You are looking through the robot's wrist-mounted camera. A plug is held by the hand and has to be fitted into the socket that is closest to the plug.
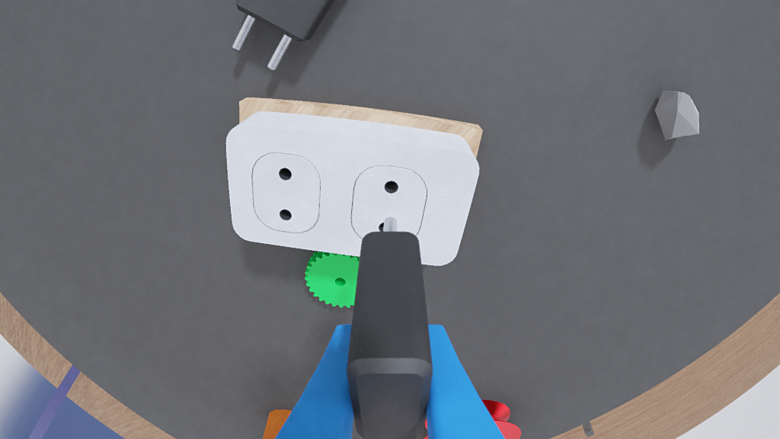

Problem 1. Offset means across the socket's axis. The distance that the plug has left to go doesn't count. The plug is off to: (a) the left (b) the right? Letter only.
b

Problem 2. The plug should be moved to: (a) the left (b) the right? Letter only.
a

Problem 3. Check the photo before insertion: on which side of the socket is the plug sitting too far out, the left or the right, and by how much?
The right, 1.6 mm

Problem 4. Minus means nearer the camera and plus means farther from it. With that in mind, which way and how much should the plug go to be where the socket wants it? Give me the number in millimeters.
-1.0 mm

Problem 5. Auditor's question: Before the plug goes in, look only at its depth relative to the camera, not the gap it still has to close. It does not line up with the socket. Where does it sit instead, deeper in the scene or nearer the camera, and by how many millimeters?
Deeper in the scene, 1.0 mm

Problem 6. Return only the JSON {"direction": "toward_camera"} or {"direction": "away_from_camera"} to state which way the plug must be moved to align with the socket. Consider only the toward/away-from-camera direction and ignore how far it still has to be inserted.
{"direction": "toward_camera"}

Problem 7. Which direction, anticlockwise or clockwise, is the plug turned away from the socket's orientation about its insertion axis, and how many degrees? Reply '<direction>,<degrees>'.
anticlockwise,8

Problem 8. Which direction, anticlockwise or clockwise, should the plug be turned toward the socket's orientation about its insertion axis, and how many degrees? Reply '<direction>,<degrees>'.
clockwise,8
